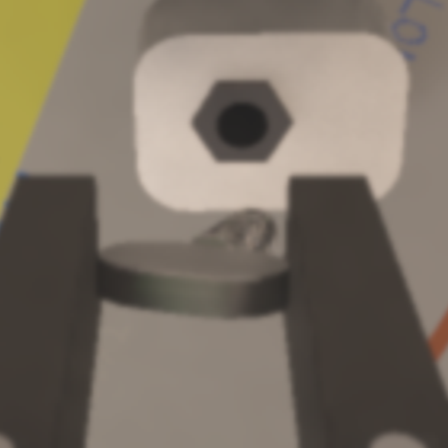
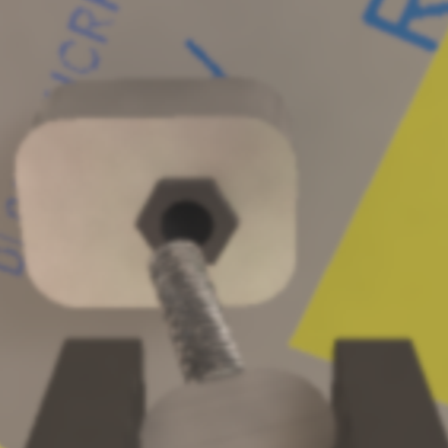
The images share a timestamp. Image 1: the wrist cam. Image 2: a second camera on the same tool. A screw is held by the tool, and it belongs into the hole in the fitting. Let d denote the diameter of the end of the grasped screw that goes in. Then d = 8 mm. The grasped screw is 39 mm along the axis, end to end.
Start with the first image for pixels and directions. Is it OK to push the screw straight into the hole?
No. Swing the screw's tail end 15° to the right and 25° further from the camera, pivoting on its tip. Shift the screw 5.4 mm nearer to the camera. Then guide it straight in.
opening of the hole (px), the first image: (242, 125)
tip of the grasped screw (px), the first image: (252, 232)
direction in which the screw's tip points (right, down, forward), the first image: [0.29, -0.09, 0.95]
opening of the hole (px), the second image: (186, 225)
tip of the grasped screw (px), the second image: (173, 259)
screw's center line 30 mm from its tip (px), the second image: (236, 437)
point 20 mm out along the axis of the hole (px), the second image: (181, 282)
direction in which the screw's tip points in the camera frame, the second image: [-0.29, -0.74, 0.60]
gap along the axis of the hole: 23.5 mm
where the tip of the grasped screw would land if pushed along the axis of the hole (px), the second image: (181, 194)
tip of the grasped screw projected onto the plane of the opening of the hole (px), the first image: (246, 154)
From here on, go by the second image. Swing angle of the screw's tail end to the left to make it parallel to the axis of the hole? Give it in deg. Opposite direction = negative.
20
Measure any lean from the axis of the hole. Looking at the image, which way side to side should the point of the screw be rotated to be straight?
Right
